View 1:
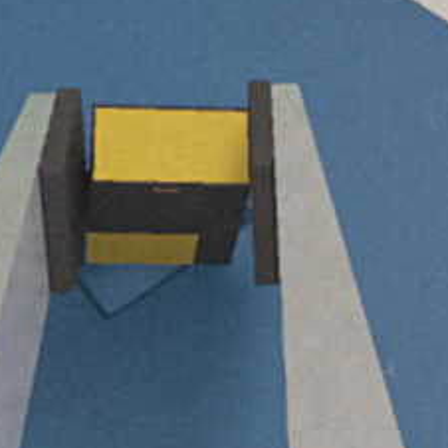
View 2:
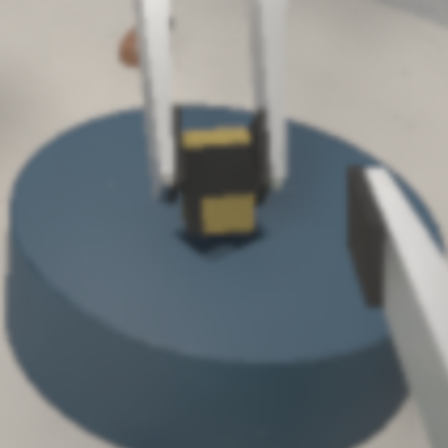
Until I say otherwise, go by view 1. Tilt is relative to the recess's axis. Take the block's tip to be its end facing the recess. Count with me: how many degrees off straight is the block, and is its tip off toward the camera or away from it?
9.1 degrees, away from the camera.

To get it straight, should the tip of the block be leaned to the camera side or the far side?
Lean it 9.1° to the camera side.

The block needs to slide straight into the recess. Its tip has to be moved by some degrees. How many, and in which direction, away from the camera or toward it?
9.1 degrees, toward the camera.

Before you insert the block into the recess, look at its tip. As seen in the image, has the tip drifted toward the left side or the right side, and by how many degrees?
The left side, 6.6 degrees

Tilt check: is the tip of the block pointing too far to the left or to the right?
left

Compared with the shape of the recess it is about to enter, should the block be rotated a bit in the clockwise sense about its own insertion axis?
No

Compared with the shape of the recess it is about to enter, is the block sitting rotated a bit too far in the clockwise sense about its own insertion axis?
Yes

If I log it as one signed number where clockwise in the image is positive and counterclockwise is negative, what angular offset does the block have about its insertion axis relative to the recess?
35.4°

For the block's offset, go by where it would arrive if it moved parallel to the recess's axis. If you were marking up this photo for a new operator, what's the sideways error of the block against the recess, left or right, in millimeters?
Right, 1.0 mm

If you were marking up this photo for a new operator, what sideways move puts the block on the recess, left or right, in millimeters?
Left, 1.0 mm

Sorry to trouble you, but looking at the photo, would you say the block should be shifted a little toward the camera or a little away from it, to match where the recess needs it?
away

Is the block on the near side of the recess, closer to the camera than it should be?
Yes

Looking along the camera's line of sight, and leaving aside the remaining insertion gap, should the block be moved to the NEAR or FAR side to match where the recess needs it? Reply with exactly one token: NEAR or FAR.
FAR
